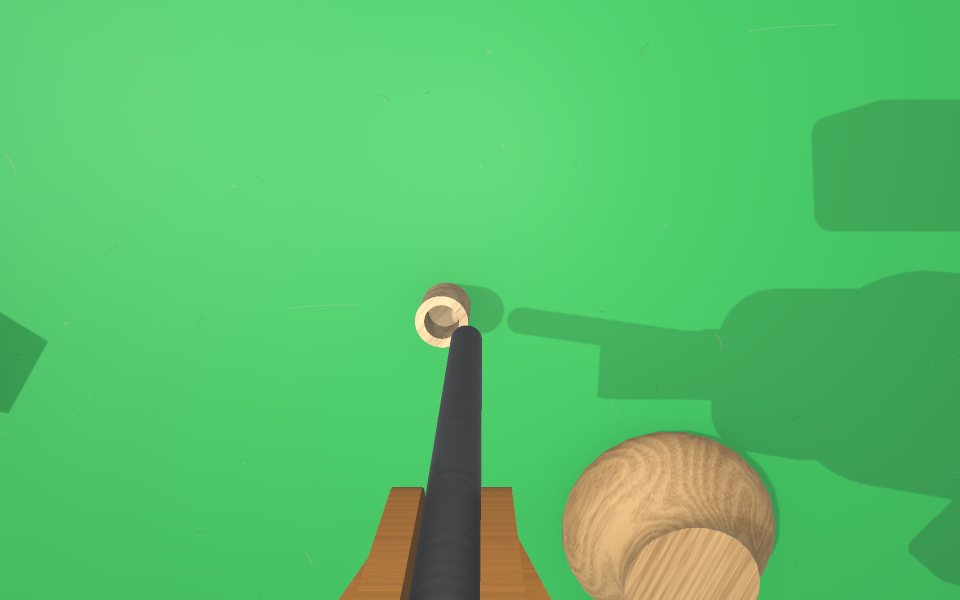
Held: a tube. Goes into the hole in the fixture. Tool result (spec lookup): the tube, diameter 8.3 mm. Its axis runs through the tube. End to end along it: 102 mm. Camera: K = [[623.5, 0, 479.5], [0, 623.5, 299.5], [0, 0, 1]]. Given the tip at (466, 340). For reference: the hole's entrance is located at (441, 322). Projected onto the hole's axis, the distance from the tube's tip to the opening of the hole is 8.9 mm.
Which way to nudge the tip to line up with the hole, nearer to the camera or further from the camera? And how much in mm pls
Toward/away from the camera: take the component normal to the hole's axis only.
1 mm nearer

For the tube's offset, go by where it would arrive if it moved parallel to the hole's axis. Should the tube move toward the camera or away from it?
toward
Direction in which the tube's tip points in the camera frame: [0.01, -0.25, 0.97]
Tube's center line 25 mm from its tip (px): (463, 375)
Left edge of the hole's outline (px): (424, 318)
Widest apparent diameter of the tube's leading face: 31 px
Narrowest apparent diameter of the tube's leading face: 30 px

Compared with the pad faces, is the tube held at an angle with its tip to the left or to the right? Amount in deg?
0 degrees

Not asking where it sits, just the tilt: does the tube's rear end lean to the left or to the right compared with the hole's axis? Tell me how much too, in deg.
1 degree right

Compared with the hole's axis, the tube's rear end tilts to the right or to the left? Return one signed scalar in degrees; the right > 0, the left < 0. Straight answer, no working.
1
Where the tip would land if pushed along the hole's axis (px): (467, 330)
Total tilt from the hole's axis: 1 degree
